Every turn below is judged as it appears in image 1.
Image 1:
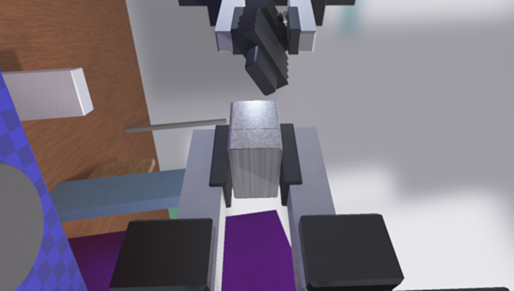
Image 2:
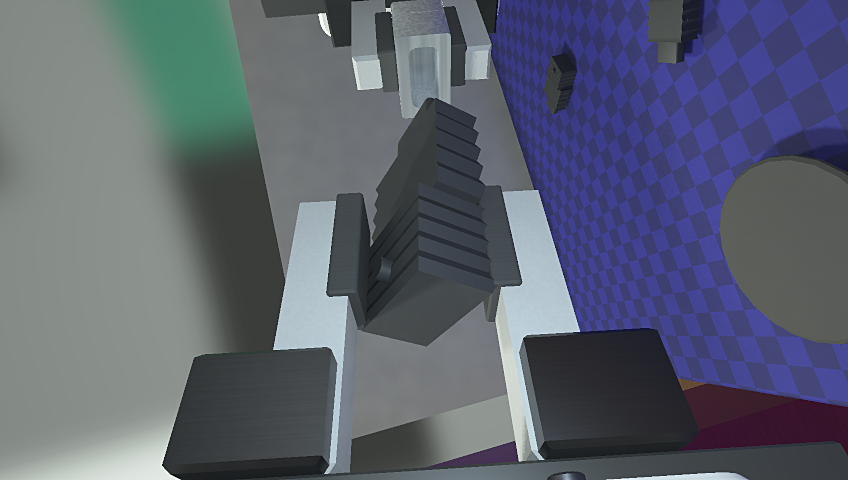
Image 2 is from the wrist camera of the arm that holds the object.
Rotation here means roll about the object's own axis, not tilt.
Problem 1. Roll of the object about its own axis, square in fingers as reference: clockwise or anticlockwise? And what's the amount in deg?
31° anticlockwise
